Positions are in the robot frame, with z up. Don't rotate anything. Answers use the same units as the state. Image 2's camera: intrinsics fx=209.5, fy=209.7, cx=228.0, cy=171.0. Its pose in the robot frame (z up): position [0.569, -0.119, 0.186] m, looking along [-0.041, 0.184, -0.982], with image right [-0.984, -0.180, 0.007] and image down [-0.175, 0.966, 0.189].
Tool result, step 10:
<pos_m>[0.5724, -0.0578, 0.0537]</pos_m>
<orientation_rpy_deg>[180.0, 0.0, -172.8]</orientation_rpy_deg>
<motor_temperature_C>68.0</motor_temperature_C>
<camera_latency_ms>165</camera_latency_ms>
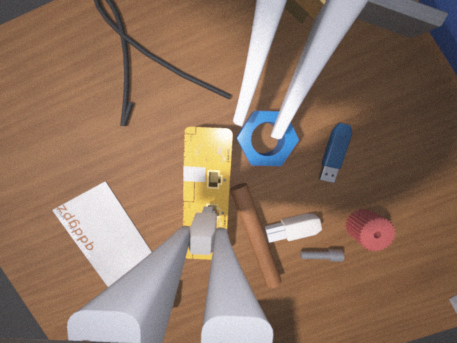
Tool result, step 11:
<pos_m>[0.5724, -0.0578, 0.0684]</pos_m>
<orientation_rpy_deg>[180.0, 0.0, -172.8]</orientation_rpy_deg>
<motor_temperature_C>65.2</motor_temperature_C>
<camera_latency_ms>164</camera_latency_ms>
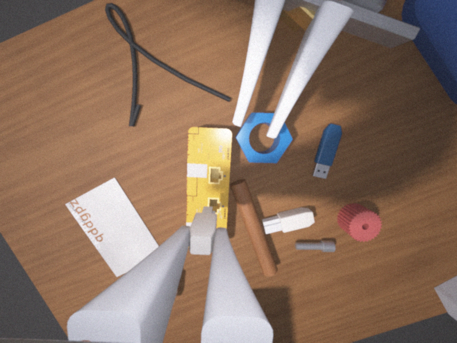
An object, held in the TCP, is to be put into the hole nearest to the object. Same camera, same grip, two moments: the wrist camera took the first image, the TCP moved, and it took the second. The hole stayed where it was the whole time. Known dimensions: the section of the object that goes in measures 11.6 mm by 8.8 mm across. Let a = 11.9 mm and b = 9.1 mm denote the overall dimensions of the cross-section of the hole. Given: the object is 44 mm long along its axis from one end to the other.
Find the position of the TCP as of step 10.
[0.5724, -0.0578, 0.0537]

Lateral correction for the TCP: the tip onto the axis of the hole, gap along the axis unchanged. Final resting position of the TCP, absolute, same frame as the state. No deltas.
[0.5697, -0.0564, 0.0684]
